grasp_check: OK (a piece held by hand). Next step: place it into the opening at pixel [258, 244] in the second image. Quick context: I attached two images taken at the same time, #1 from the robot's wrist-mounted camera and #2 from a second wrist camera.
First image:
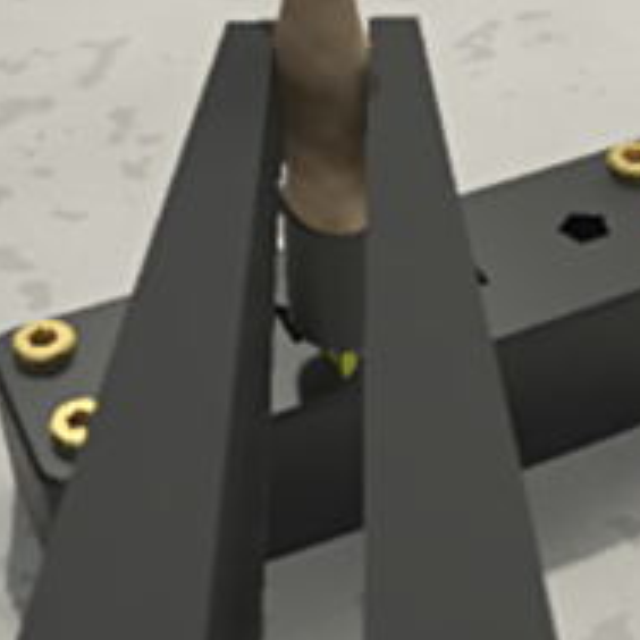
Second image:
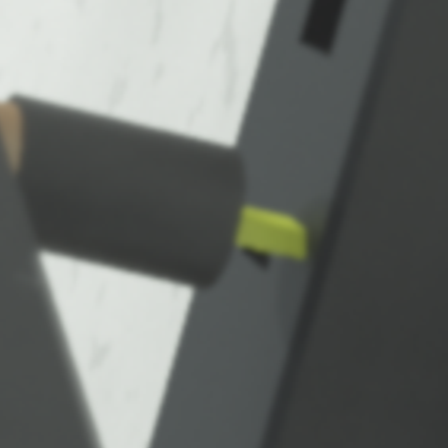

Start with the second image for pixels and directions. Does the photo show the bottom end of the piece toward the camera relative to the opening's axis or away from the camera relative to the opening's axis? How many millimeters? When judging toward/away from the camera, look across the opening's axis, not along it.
Toward, 7 mm

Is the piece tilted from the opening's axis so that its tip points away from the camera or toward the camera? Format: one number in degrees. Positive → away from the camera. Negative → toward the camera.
0

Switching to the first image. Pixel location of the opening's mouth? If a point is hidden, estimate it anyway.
(292, 321)

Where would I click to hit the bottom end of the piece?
(340, 356)

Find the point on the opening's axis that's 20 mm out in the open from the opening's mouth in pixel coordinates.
(278, 150)

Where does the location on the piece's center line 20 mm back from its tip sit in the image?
(329, 183)

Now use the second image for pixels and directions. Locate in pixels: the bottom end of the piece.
(294, 236)

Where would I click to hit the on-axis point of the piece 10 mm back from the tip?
(134, 198)

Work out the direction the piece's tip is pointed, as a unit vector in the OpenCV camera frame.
[0.96, 0.24, 0.18]

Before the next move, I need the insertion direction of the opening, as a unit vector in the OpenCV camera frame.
[0.96, 0.24, 0.18]

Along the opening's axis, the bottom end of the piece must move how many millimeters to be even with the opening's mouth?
0 mm

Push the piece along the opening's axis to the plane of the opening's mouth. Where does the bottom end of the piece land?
(296, 237)

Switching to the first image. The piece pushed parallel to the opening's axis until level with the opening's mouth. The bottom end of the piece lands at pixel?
(340, 357)

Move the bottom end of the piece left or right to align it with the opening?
Left

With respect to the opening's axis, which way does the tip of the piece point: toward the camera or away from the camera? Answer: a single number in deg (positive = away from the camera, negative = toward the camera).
0

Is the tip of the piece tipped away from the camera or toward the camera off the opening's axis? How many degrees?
0°
